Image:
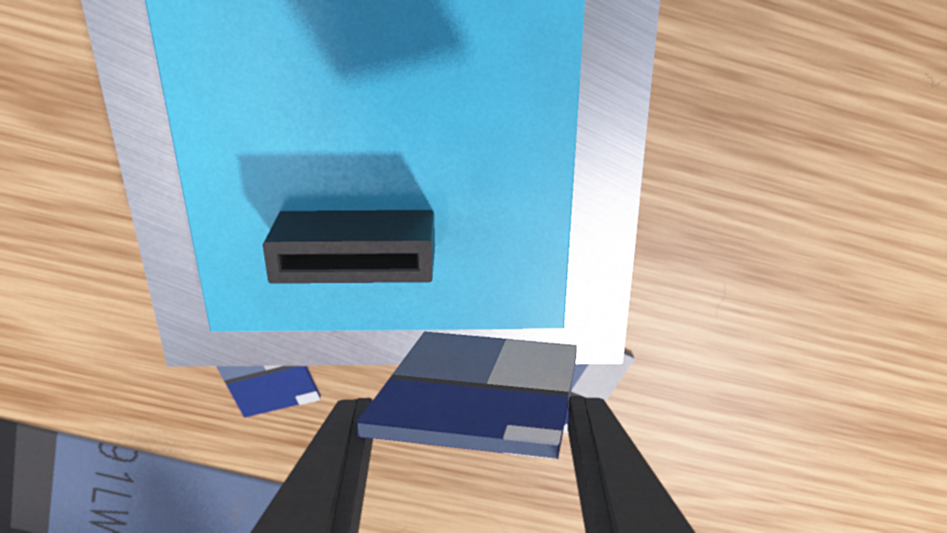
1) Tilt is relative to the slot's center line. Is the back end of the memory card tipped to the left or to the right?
left
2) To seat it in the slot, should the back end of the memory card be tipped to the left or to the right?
right
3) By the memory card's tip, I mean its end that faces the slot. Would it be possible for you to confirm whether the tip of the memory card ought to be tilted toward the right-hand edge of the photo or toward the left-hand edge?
It ought to be tilted toward the left-hand edge.
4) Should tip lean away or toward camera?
toward
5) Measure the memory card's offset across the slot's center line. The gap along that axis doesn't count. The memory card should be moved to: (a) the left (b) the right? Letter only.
a
